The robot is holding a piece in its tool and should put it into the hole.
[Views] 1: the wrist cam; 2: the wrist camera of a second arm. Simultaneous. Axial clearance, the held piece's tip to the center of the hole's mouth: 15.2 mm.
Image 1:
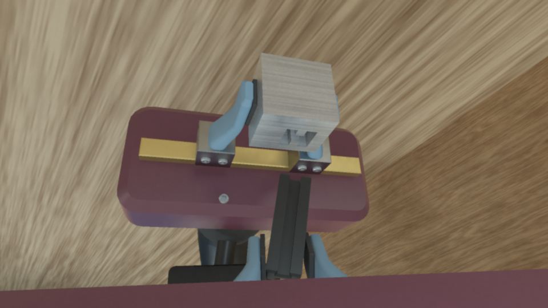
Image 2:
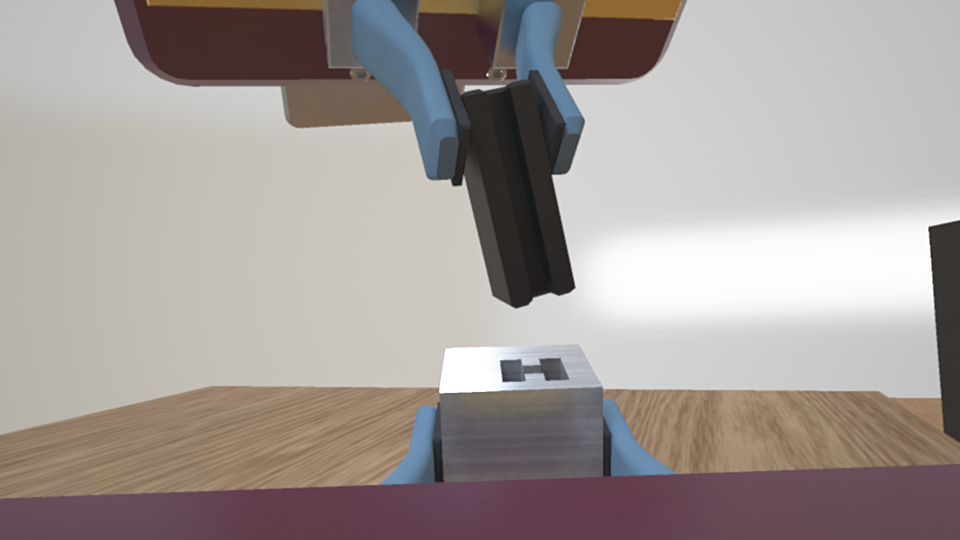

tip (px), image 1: [294, 181]
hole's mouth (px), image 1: [297, 138]
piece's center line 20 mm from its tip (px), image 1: [288, 233]
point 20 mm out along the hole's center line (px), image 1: [301, 187]
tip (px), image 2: [533, 296]
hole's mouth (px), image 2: [532, 369]
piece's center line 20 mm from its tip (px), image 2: [507, 181]
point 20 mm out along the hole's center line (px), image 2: [530, 262]
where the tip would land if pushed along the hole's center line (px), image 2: [535, 380]
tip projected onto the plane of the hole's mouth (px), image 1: [292, 145]
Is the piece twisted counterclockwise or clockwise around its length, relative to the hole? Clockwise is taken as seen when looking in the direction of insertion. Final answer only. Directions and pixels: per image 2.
counterclockwise
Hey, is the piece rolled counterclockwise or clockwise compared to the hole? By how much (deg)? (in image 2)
15° counterclockwise
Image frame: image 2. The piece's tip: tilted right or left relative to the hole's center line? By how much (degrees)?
11° right
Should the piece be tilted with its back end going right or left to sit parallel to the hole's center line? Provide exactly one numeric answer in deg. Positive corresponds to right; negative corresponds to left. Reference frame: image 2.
11
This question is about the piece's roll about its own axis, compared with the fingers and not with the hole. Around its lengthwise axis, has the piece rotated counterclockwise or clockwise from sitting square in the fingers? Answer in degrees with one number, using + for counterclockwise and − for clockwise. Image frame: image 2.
0
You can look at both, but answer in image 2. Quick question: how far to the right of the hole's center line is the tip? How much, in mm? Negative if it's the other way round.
0.4
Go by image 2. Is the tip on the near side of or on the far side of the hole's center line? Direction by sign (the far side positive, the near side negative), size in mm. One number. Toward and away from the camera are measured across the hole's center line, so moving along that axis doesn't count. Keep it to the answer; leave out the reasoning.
-5.6
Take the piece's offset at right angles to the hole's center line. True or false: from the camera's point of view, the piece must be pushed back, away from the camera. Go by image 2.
True
